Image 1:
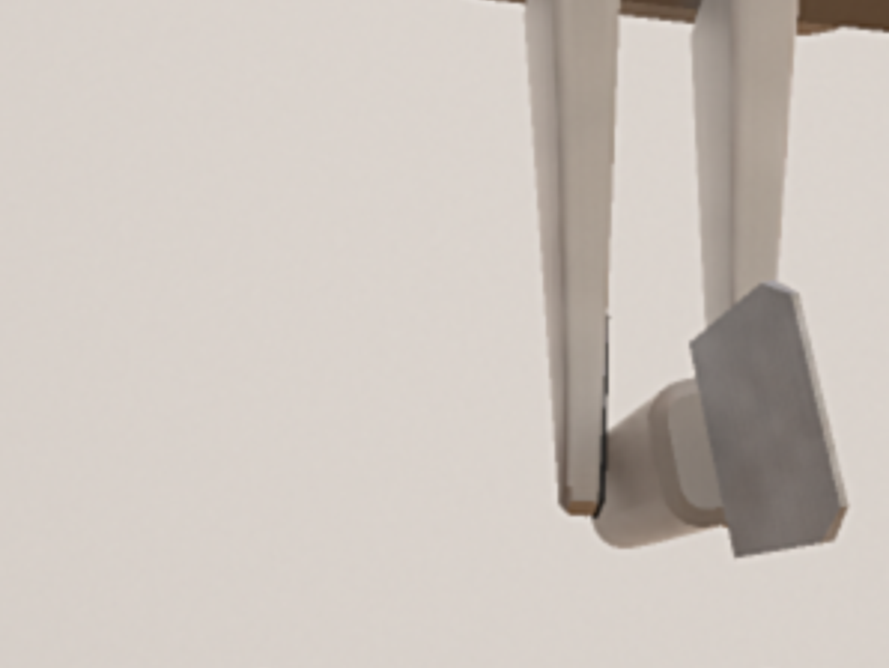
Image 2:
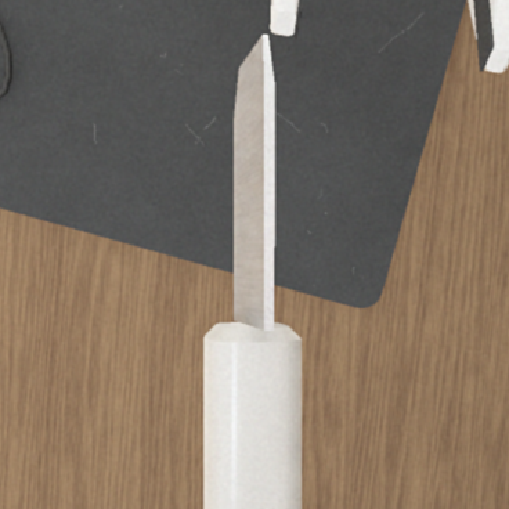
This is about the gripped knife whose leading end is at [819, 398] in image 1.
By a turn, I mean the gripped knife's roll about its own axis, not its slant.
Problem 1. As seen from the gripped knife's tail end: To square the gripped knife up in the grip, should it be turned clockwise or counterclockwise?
counterclockwise

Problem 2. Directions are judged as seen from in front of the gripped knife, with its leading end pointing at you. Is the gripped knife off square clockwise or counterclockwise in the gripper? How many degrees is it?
counterclockwise, 15.2°

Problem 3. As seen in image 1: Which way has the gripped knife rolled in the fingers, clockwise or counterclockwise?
counterclockwise
